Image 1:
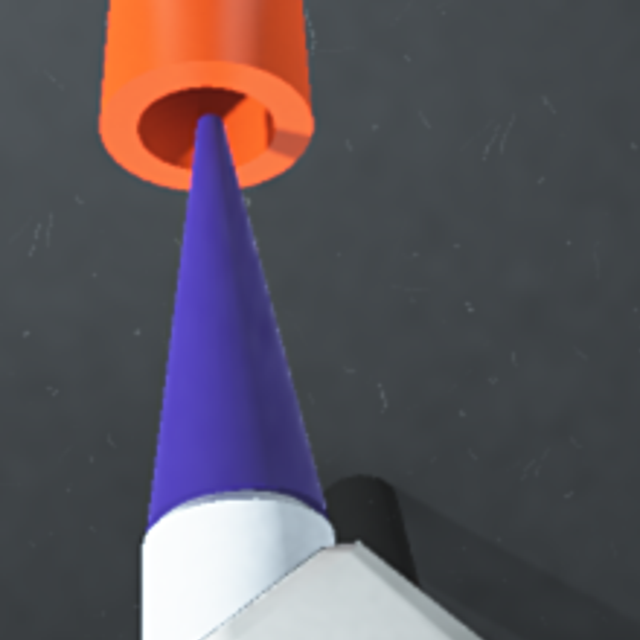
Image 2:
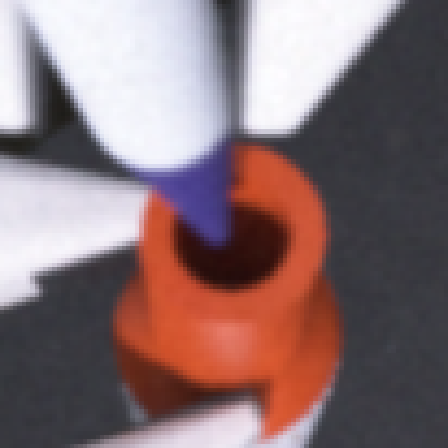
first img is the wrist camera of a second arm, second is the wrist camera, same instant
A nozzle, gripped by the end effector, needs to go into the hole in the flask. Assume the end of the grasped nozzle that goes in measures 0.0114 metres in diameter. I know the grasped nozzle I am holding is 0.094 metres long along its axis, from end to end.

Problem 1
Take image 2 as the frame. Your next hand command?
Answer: Swing the nozzle's back end 7 degrees right, pivoting on its leading end. Shift the nozzle 1 mm right. Then slide it straight in.
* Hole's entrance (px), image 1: (206, 130)
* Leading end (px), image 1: (210, 123)
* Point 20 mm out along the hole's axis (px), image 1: (206, 337)
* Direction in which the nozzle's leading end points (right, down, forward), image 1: [-0.05, -0.68, 0.73]
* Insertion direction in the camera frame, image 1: [0.00, -0.76, 0.65]
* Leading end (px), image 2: (217, 233)
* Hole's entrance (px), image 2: (231, 233)
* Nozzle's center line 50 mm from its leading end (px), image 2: (131, 23)
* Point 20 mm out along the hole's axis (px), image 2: (234, 169)
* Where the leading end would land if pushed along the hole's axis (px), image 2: (217, 233)
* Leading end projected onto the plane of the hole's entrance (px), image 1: (210, 121)
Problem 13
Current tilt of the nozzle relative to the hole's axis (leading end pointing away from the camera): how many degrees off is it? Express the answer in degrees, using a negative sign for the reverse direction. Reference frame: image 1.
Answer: 7
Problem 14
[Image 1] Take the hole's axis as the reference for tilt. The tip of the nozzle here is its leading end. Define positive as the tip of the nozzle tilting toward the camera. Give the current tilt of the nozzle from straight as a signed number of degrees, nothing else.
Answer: -7
